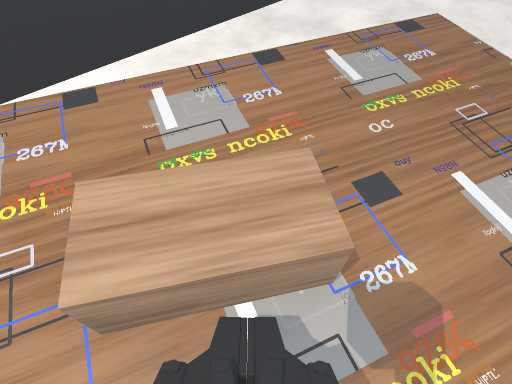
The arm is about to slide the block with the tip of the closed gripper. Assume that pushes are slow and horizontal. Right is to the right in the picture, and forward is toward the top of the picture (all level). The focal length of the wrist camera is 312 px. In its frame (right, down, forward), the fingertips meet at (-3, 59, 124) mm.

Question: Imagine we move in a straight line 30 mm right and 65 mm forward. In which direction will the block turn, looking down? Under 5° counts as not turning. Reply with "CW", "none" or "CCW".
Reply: CCW

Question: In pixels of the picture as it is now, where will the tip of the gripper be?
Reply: (307, 204)

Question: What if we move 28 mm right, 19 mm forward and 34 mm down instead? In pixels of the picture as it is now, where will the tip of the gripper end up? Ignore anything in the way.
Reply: (301, 314)

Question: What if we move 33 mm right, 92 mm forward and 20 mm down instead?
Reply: (303, 186)
